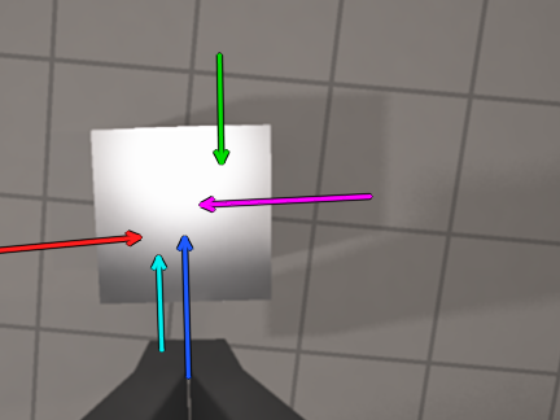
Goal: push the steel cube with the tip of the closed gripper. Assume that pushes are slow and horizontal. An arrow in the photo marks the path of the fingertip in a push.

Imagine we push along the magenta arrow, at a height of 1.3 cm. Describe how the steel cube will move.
It slides along with almost no turn.
